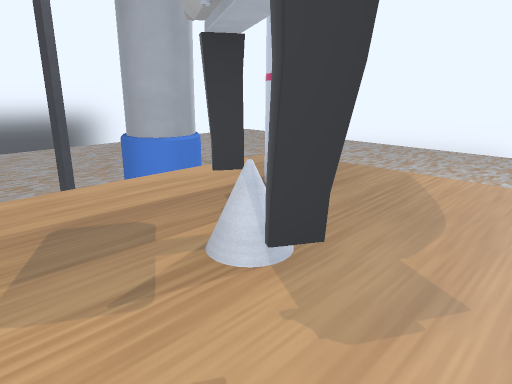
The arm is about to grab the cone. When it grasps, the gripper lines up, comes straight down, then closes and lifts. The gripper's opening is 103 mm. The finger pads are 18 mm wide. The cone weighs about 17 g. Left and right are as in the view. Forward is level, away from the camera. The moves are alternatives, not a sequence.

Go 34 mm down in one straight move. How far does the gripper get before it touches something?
About 27 mm

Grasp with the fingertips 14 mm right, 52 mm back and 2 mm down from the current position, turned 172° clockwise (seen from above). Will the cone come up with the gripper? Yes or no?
No

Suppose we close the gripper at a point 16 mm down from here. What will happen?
It's held firmly, and lifts cleanly.
